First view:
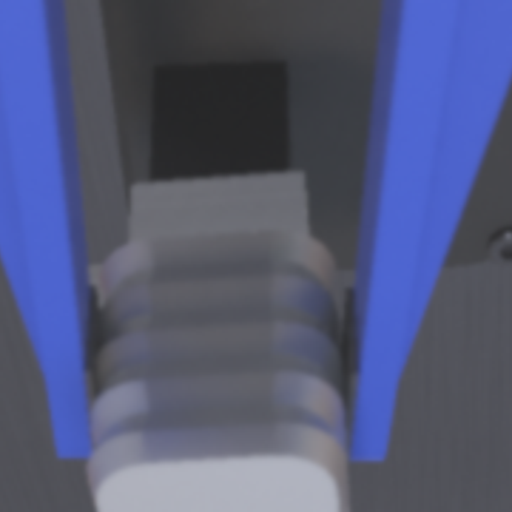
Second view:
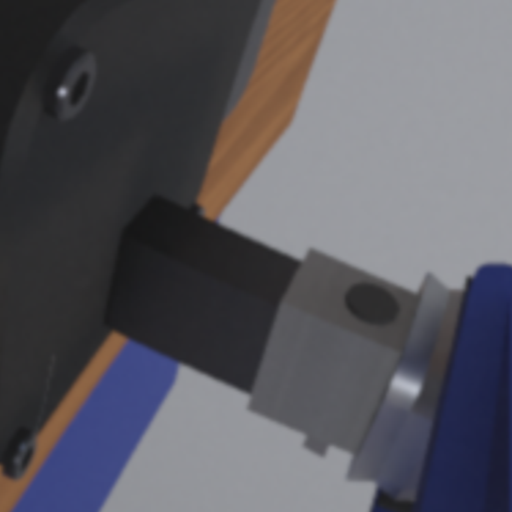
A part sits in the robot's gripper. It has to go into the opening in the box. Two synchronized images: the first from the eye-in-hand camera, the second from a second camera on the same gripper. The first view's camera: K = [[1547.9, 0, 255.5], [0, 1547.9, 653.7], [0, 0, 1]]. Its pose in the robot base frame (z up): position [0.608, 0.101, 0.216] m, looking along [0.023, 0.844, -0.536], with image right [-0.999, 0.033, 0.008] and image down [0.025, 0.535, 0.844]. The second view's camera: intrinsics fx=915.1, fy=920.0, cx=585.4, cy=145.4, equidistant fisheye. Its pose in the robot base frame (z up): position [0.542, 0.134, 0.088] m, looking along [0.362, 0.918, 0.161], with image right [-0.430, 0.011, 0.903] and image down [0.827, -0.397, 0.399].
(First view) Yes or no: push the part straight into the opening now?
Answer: No. Turn the part 3° clockwise, as seen from its rear end. Then guide it straight in.
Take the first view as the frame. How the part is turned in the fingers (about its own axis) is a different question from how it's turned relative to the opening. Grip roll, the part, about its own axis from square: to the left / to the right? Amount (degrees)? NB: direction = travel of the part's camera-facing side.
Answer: left, 6°
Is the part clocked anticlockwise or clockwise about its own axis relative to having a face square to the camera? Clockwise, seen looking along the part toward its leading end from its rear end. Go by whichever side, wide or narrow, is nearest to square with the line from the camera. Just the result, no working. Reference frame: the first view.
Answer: anticlockwise
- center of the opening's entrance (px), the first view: [222, 98]
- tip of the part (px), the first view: [223, 98]
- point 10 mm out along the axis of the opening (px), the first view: [222, 154]
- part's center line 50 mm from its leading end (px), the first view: [221, 415]
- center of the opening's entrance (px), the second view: [128, 260]
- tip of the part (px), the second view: [129, 260]
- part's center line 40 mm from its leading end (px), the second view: [420, 390]
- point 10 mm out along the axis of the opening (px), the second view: [198, 294]
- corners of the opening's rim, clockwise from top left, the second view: [156, 191], [134, 287], [102, 329], [121, 229]
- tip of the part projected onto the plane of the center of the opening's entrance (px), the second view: [128, 260]
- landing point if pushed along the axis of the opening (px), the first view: [223, 98]
